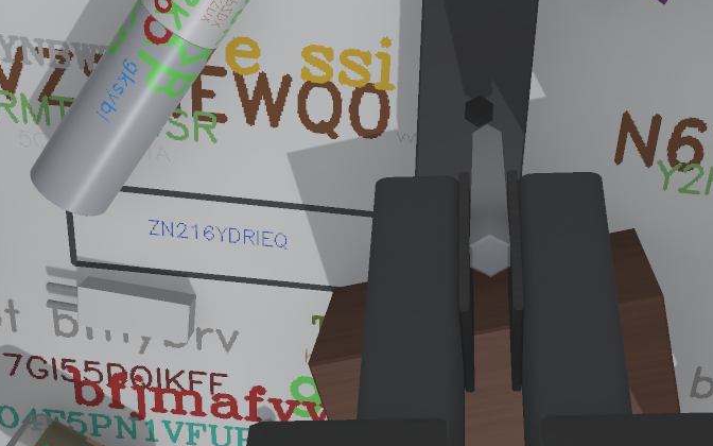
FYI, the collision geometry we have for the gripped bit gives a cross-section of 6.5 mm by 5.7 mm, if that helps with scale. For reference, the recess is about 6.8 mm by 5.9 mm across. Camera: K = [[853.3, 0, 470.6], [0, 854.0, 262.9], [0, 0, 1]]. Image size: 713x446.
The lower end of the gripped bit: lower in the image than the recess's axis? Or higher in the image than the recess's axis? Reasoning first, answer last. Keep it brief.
Leading end at (487, 139), recess at (479, 111)
Gap along the axis ≈ 8.6 mm
Pushed straight in, it lands at (487, 128)
Its miss has a component of 16.6 px toward the bottom of the picture
Scale that way ≈ 4.68 px/mm
Offset = 16.6 / 4.68 = 3.5 mm
Answer: lower
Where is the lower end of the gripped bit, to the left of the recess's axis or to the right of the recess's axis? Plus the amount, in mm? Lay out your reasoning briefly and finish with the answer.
Leading end at (487, 139), recess at (479, 111)
Gap along the axis ≈ 8.6 mm
Pushed straight in, it lands at (487, 128)
Its miss has a component of 8.0 px right
Scale that way ≈ 4.78 px/mm
Offset = 8.0 / 4.78 = 1.7 mm
Answer: 1.7 mm right
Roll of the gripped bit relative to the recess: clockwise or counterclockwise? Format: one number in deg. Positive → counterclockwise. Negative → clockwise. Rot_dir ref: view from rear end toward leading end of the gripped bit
6
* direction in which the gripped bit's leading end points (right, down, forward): [0.01, -0.41, 0.91]
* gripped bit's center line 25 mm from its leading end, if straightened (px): (488, 180)
